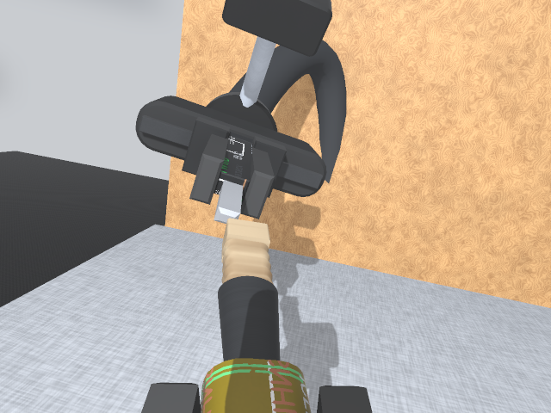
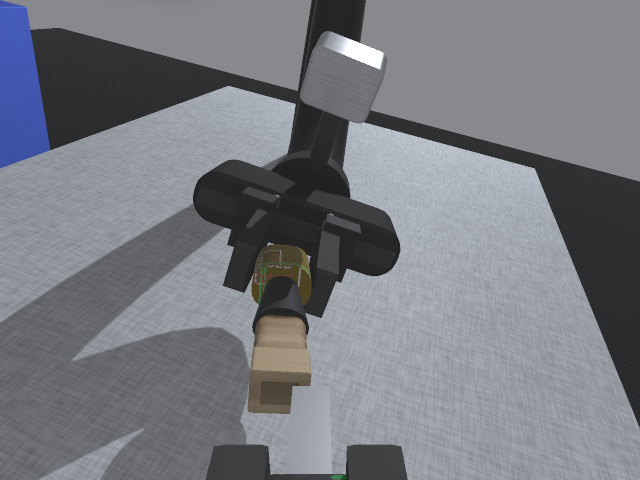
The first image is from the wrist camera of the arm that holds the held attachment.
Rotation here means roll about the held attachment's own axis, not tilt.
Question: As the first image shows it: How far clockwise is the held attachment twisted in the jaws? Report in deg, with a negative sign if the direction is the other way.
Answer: 13

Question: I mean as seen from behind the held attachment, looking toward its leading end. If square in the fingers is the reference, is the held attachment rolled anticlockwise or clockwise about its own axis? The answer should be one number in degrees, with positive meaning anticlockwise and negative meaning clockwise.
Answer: -13

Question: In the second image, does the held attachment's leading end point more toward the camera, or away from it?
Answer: toward

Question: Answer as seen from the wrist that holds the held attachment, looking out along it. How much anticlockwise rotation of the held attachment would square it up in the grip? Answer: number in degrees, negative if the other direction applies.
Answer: 13

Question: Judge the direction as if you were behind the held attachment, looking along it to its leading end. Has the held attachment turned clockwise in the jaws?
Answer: yes
